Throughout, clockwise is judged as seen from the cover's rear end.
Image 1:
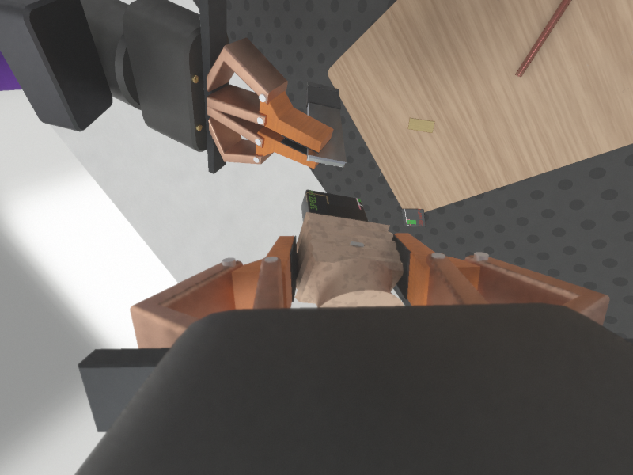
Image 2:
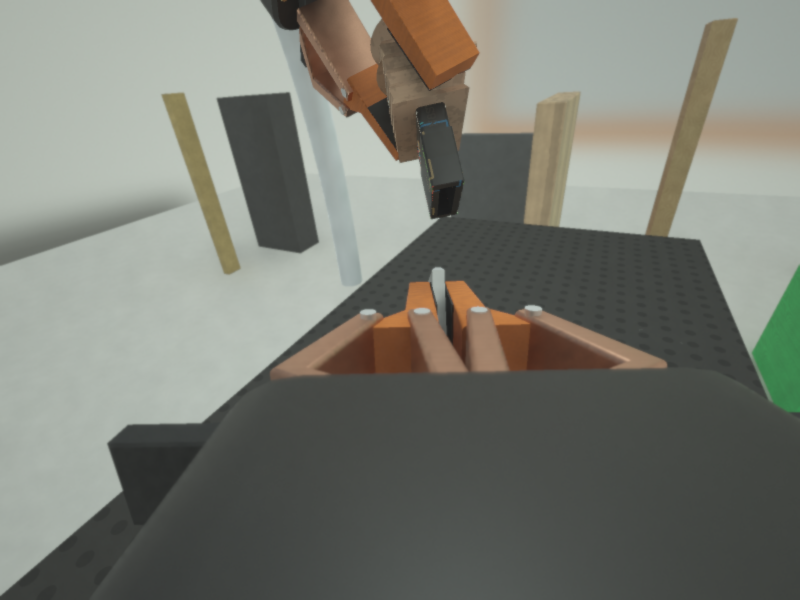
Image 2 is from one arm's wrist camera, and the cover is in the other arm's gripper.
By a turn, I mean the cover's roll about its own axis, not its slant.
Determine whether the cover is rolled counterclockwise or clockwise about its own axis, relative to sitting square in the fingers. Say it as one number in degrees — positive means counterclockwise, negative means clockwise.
-17
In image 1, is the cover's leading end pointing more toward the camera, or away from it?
Away
